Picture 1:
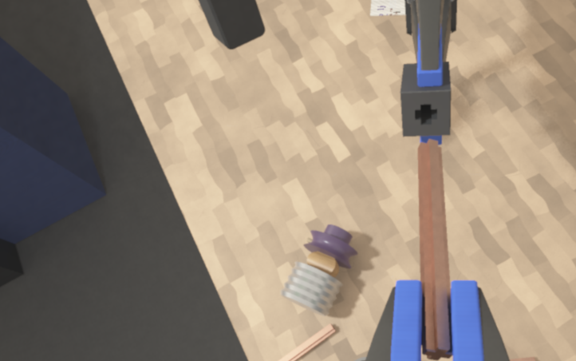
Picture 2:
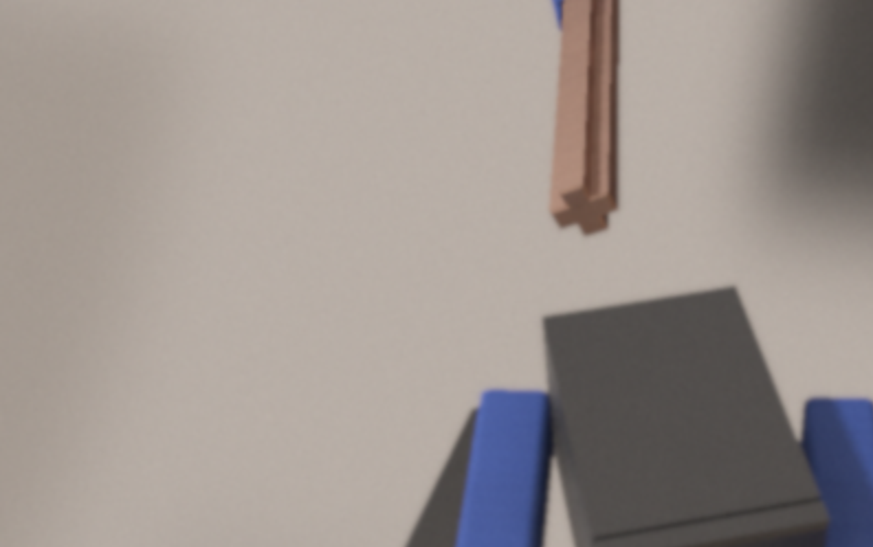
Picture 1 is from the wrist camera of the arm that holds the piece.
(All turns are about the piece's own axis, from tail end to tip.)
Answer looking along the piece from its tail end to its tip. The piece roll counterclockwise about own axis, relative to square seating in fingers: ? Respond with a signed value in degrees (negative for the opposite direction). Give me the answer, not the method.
-21.9
